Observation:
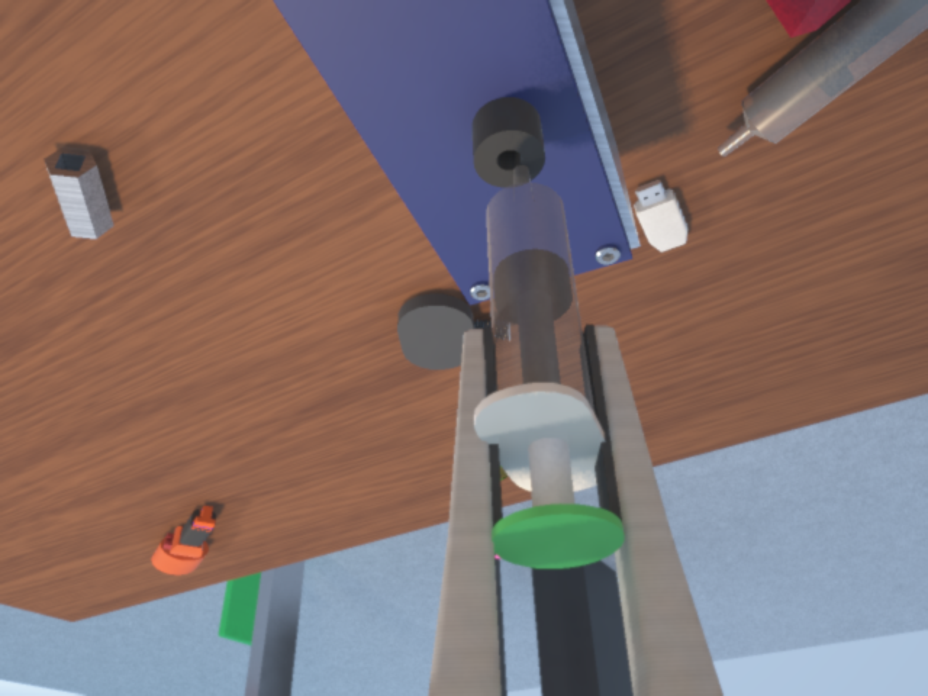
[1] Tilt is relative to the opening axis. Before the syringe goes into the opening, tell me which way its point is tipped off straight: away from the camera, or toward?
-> Away
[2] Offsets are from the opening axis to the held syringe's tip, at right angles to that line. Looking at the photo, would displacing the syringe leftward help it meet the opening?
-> Yes
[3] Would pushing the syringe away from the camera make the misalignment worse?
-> Yes
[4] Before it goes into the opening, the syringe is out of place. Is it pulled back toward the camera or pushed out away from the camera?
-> Pushed out
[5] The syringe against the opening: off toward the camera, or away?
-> away
